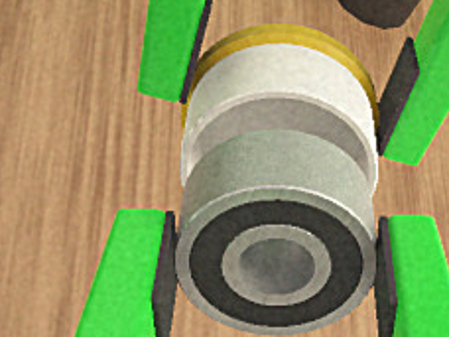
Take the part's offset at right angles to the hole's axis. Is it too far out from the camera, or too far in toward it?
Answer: Too far in toward the camera, 1.4 mm.

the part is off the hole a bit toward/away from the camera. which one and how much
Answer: toward, 1.4 mm
